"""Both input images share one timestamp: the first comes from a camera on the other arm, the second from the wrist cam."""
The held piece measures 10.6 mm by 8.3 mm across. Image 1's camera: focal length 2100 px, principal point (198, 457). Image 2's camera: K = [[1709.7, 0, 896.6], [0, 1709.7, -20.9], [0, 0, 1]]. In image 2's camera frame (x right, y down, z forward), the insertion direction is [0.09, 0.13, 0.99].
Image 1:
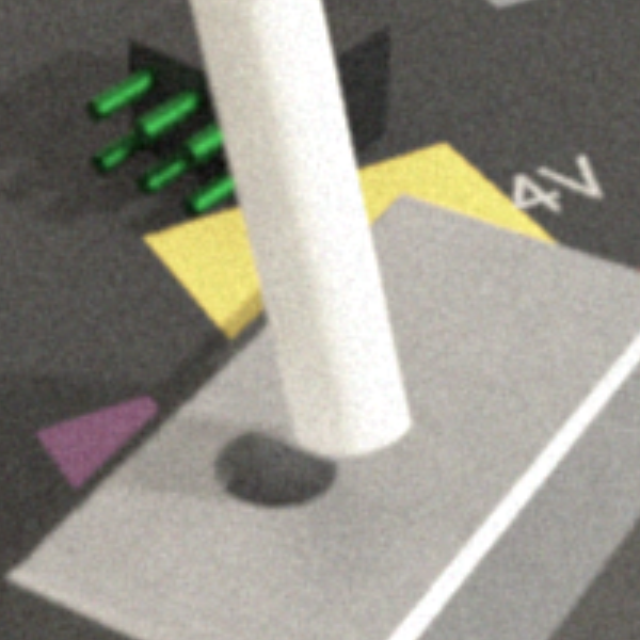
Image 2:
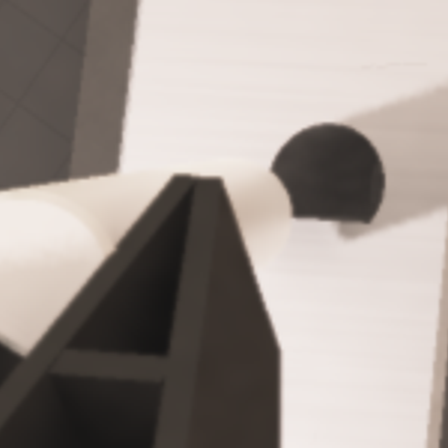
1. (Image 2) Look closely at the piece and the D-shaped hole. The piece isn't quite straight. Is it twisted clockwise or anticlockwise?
clockwise
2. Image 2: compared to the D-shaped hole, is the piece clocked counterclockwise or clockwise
clockwise
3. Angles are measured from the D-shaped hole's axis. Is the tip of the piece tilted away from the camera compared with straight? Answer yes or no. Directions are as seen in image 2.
yes
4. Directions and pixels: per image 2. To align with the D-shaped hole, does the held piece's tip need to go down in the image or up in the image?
Up
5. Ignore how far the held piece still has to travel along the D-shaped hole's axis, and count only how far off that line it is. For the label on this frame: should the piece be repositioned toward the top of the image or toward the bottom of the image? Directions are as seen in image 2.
Top
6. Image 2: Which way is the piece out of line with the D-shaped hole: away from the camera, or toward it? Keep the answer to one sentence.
It is out of line away from the camera.
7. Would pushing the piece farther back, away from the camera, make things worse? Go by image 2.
Yes
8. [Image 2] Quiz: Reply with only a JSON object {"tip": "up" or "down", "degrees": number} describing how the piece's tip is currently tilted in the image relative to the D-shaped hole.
{"tip": "up", "degrees": 3}
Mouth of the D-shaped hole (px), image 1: (276, 466)
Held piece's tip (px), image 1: (356, 425)
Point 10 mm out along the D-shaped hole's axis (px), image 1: (275, 379)
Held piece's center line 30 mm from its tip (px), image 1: (284, 108)
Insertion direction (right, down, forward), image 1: [0.03, 0.75, 0.66]
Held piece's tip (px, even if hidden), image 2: (229, 218)
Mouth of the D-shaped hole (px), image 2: (325, 184)
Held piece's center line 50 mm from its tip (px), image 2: (52, 274)
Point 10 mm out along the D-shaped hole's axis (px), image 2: (275, 182)
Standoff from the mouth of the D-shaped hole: 5.1 mm
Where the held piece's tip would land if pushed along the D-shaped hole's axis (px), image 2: (256, 217)
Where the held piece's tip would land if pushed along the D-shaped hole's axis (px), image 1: (355, 469)
